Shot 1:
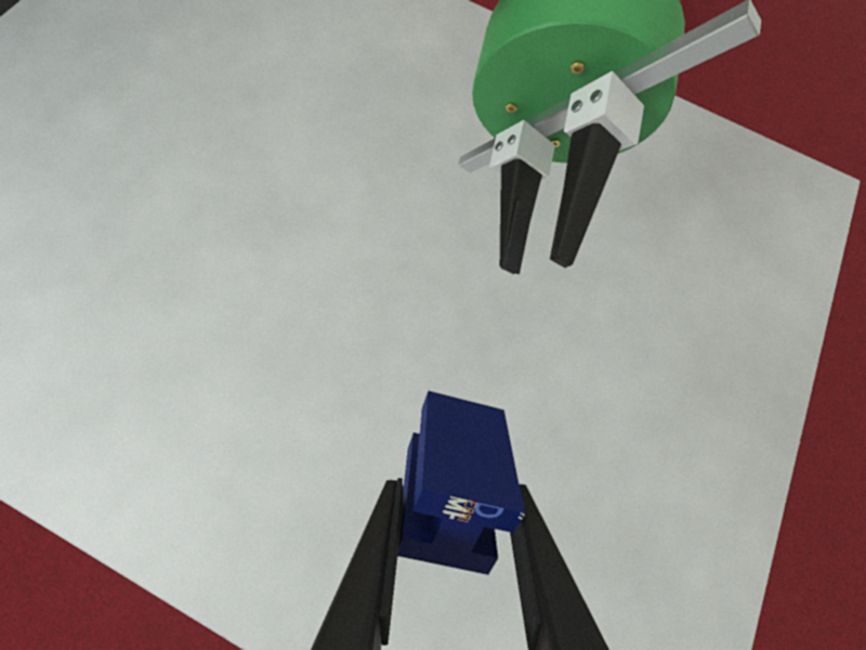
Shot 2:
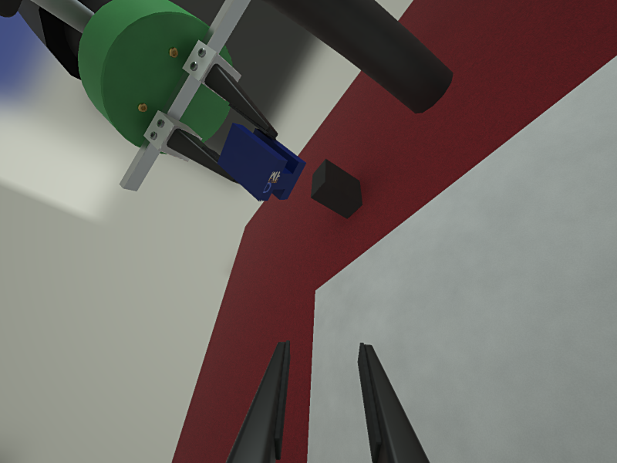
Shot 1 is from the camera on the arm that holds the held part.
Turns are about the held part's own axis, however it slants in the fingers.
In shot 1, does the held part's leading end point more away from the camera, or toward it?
Away

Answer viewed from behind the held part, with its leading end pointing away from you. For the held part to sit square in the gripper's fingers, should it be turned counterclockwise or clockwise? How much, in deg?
Counterclockwise, 15 deg

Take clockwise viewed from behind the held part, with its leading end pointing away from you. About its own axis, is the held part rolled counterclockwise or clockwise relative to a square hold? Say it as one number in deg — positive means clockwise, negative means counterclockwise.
15
